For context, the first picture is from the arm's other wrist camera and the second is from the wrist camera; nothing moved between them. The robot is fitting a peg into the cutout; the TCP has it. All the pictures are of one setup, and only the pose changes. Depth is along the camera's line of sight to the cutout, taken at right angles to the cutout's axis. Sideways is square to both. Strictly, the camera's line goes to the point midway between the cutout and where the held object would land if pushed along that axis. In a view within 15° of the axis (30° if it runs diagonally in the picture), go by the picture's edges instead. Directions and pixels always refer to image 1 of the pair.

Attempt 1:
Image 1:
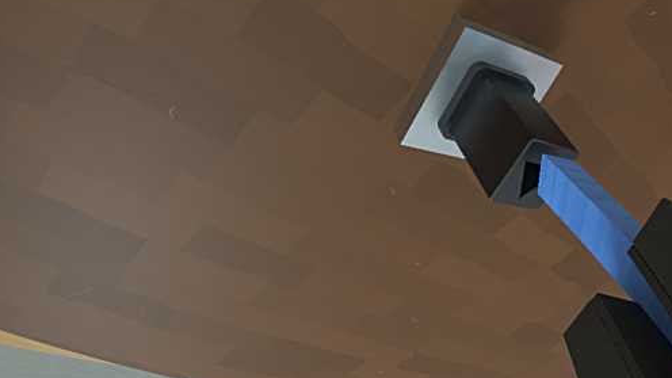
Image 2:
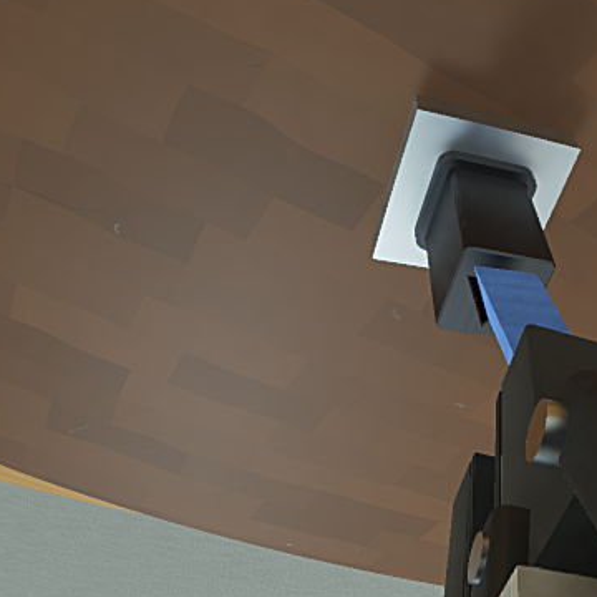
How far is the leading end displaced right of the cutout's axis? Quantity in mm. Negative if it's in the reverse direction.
+4.0

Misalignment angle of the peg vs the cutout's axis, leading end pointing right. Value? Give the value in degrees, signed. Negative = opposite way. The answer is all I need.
-8

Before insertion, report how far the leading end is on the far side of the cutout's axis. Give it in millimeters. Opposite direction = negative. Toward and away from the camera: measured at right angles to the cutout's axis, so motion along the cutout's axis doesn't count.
-4.0
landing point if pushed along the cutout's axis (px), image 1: (543, 158)

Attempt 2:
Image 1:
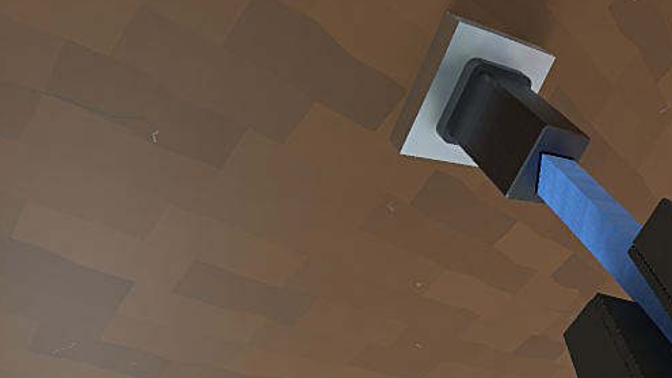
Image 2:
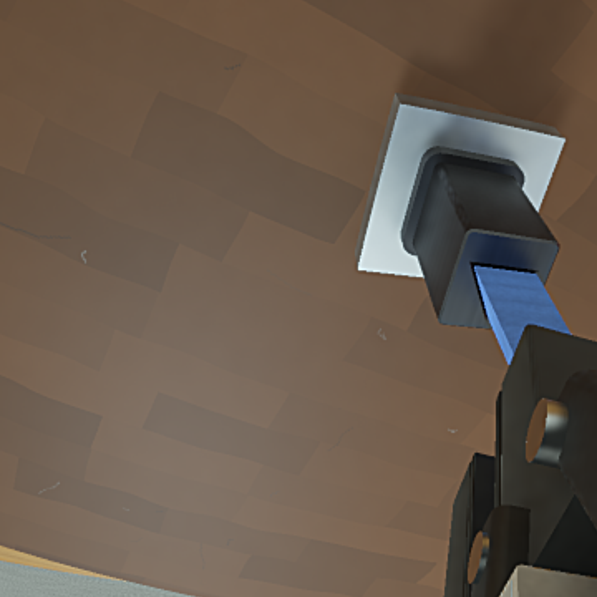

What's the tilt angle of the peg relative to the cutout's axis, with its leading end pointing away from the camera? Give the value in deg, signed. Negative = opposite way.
0

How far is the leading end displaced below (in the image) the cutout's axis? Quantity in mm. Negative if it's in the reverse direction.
0.0

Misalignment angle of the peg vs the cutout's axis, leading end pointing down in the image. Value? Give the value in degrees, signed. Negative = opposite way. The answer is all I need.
0

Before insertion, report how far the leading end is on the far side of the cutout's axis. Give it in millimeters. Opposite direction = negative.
0.0
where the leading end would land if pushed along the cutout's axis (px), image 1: (550, 168)
